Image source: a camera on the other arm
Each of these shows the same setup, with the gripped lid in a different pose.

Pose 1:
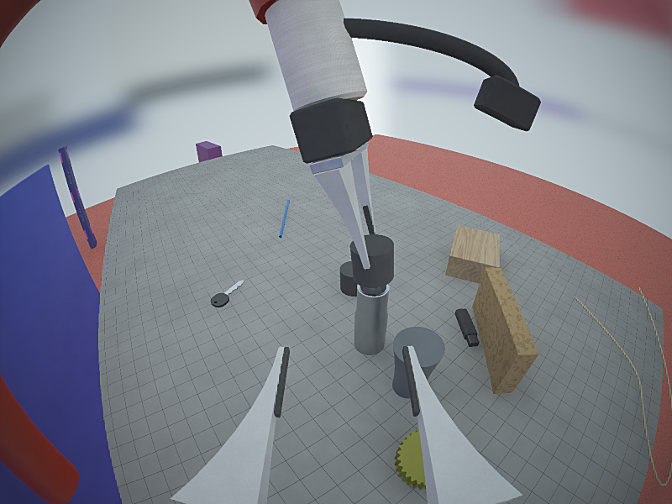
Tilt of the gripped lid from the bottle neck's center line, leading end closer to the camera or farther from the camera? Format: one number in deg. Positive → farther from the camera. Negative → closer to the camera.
-1

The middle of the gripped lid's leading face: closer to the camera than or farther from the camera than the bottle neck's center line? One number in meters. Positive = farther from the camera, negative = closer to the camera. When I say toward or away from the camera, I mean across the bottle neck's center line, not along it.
-0.0021

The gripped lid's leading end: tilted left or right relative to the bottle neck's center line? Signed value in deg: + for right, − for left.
5

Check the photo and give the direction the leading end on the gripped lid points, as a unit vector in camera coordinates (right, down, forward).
[0.11, 0.86, 0.50]

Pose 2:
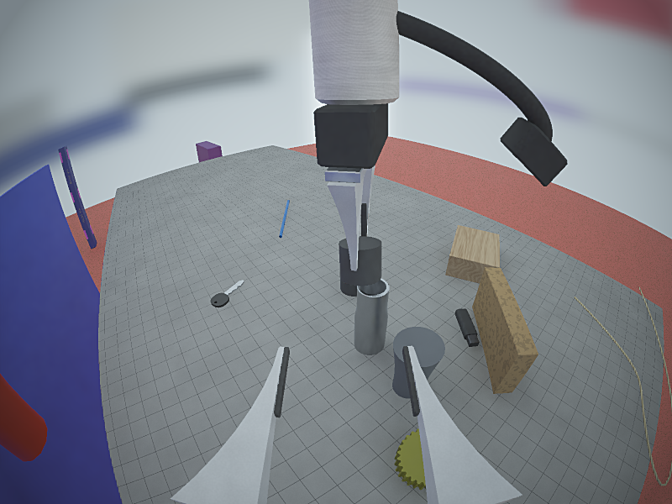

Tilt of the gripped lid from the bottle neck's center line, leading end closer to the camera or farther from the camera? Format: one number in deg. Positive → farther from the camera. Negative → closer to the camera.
-12

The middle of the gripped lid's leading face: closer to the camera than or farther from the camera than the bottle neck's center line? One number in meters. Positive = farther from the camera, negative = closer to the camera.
-0.0037

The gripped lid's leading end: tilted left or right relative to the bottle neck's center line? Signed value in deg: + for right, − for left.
3

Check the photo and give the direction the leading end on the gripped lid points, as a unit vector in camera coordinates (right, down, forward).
[0.05, 0.94, 0.34]

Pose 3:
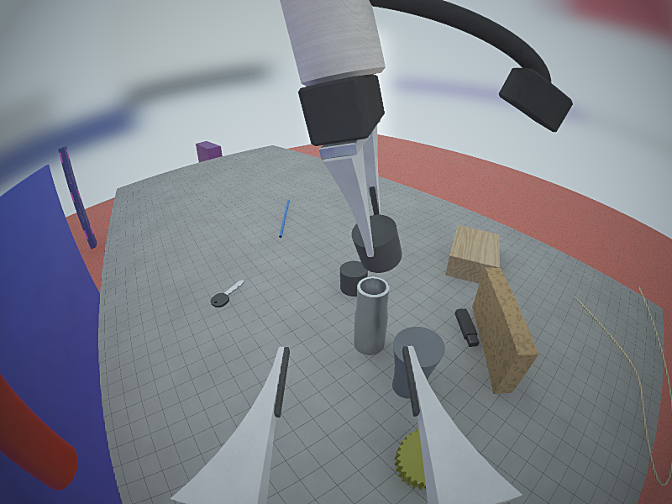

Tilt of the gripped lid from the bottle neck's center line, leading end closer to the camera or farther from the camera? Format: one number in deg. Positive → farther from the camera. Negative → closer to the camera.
17

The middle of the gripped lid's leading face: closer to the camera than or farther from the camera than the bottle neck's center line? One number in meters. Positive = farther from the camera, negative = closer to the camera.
0.0020

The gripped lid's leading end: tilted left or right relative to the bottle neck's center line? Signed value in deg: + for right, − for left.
13

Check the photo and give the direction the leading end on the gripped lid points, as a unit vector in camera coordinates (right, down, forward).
[0.30, 0.65, 0.70]

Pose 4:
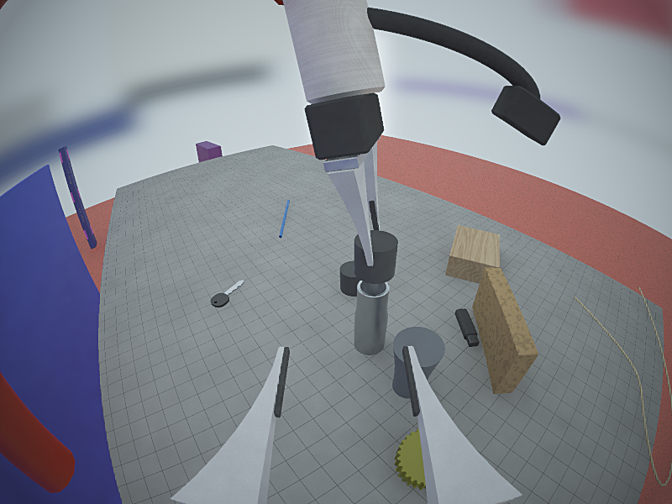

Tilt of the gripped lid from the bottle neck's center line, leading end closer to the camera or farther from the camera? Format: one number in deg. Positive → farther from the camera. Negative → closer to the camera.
0

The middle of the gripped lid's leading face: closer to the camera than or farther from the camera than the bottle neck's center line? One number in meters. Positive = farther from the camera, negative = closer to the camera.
-0.0001

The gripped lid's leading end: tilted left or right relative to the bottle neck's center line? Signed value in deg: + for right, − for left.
0

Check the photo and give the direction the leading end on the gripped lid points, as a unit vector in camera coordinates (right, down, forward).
[0.02, 0.85, 0.53]

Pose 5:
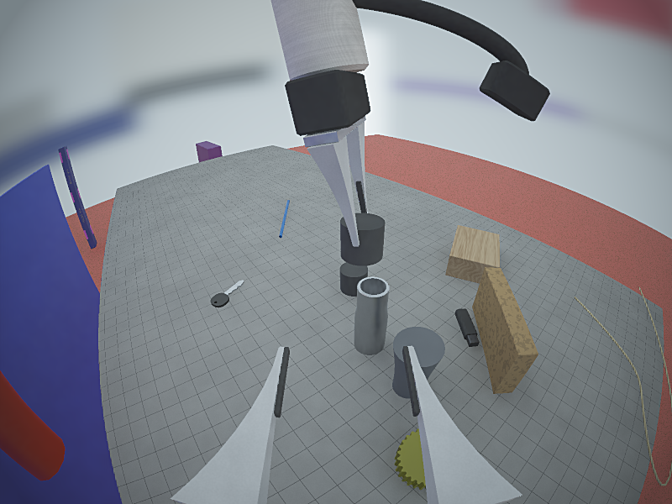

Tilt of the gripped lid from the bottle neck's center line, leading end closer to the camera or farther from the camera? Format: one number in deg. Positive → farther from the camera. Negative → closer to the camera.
-3

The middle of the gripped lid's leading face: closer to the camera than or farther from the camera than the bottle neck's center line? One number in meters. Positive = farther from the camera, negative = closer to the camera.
0.0010

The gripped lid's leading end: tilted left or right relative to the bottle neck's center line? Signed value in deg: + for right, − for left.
0

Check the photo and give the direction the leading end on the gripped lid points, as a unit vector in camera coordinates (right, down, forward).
[0.01, 0.88, 0.48]

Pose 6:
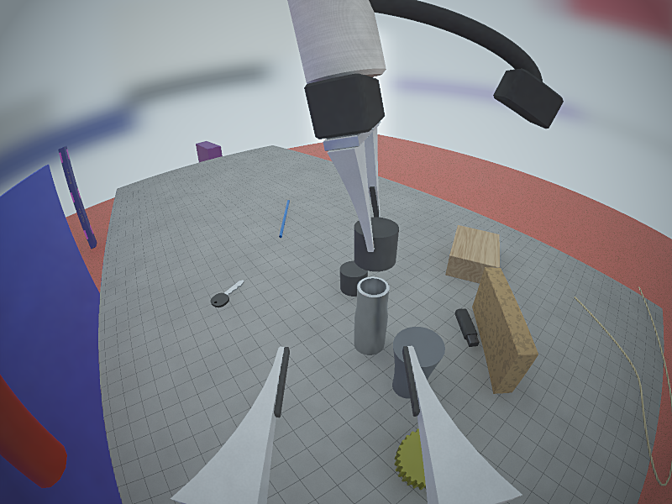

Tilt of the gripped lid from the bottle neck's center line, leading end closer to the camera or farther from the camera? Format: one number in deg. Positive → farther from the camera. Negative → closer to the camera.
0

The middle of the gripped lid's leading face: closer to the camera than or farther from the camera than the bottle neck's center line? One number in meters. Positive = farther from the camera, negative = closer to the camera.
0.0000

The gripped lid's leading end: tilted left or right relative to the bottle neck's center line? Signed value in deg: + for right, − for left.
0

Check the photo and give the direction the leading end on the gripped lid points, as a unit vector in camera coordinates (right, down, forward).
[0.03, 0.85, 0.53]

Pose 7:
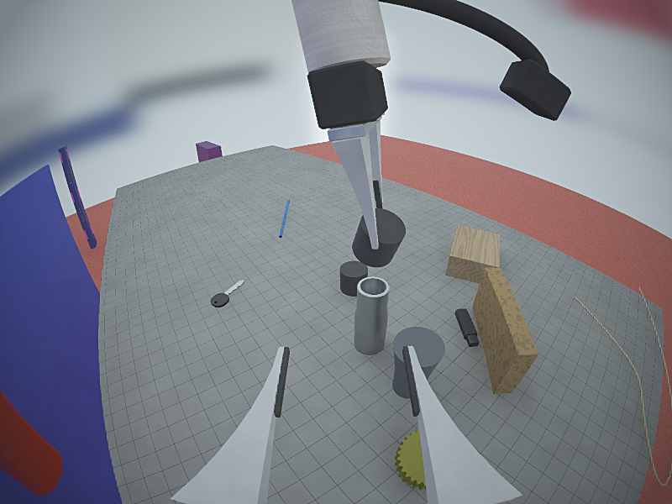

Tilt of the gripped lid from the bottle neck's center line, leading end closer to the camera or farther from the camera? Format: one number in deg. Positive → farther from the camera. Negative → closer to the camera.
20

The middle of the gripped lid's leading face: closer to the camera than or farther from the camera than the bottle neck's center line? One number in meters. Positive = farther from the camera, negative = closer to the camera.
0.0017

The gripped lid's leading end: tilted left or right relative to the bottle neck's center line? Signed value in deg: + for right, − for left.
-14

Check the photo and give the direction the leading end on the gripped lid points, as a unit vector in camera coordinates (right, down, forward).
[-0.17, 0.59, 0.79]
